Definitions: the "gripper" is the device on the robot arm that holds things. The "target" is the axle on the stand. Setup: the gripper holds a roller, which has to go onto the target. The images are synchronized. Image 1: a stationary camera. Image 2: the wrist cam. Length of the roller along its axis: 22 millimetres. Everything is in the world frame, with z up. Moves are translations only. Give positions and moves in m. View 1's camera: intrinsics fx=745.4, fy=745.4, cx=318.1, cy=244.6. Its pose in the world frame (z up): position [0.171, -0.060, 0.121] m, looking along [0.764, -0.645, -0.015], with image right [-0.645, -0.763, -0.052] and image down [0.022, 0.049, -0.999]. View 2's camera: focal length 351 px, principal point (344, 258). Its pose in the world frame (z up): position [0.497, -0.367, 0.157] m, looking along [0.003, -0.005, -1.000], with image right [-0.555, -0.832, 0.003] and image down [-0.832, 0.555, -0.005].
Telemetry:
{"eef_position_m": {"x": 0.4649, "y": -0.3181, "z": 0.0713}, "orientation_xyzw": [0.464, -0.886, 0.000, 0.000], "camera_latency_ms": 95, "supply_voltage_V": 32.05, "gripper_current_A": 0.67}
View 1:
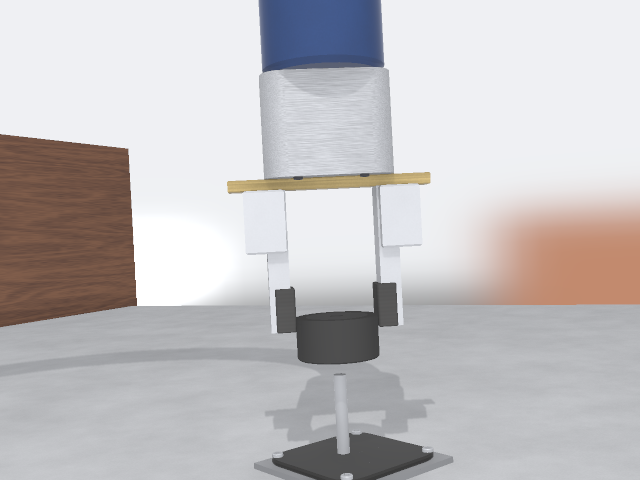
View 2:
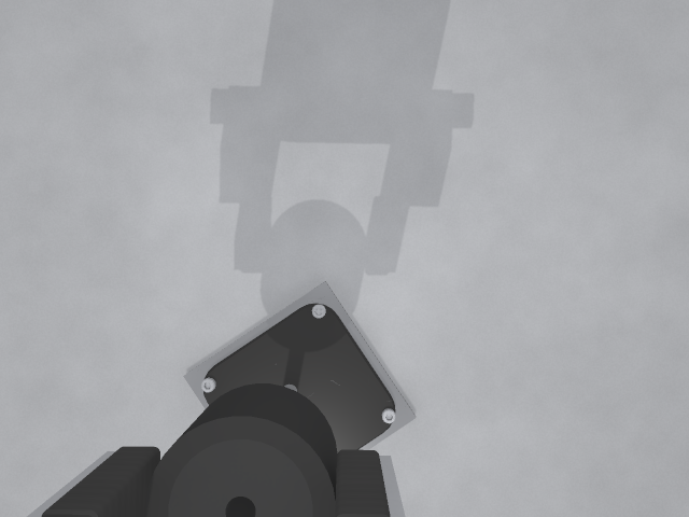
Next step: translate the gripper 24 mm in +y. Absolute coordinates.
{"x": 0.4649, "y": -0.2941, "z": 0.0713}
